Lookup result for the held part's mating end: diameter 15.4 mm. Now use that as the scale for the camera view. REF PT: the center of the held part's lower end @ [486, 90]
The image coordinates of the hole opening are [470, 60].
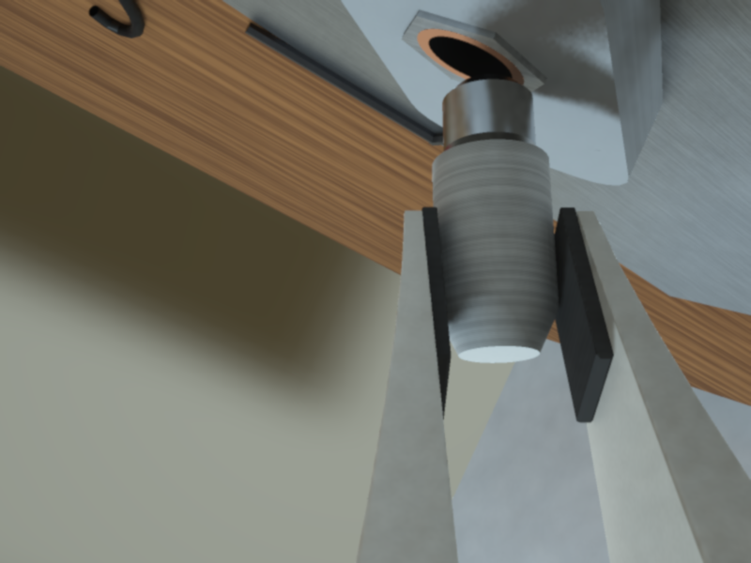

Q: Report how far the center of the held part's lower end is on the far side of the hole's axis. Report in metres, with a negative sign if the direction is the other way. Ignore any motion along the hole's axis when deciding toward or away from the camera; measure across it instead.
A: -0.0007
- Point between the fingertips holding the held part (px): [493, 241]
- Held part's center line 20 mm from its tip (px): [491, 198]
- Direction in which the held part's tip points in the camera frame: [0.00, -0.96, 0.29]

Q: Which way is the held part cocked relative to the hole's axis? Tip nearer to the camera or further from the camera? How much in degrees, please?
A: 15° further
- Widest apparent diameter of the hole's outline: 91 px
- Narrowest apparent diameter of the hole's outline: 31 px
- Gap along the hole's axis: 0.0037 m
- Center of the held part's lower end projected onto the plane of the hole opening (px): [495, 71]

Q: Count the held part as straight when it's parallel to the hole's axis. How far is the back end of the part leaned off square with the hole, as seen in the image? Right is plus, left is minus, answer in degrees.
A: 24°

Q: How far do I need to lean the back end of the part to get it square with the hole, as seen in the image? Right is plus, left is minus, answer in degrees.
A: -24°
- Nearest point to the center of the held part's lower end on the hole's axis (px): [461, 79]
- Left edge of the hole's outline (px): [428, 41]
